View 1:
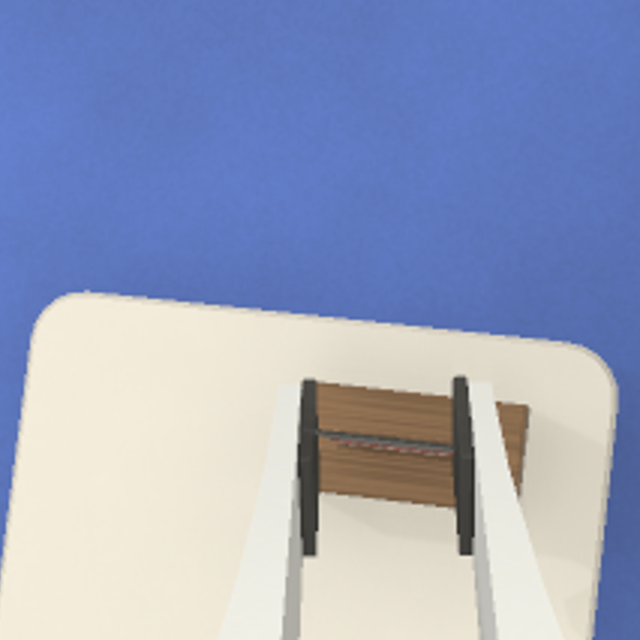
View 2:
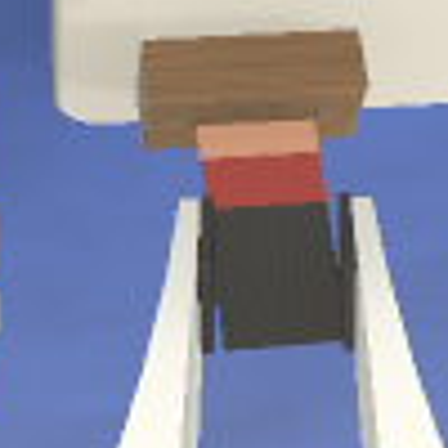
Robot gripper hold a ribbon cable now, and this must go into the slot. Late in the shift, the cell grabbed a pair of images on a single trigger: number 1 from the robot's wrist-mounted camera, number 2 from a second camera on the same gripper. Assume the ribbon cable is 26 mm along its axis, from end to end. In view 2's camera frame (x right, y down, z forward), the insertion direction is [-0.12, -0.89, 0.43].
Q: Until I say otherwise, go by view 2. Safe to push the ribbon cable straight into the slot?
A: Yes. It's lined up and straight, so slide it straight in.
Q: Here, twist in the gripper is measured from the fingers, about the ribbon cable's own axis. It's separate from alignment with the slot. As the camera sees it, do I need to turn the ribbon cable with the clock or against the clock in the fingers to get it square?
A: against
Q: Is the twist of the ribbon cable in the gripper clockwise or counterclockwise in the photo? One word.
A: clockwise
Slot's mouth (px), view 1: (406,447)
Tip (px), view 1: (405,448)
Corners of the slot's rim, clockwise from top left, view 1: (341,431), (474,447), (472,462), (339,446)
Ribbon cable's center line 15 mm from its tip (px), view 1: (389,442)
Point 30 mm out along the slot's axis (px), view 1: (370,435)
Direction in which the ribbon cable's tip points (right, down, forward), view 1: [0.15, 0.09, 0.98]
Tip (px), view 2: (255,124)
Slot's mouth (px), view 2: (254,120)
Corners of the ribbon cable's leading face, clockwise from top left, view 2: (196,126), (314,119), (313,122), (195,128)
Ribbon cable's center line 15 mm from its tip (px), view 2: (272,248)
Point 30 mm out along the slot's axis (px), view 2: (291,377)
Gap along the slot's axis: 0.5 mm
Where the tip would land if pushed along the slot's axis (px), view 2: (254,120)
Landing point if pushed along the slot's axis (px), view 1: (406,448)
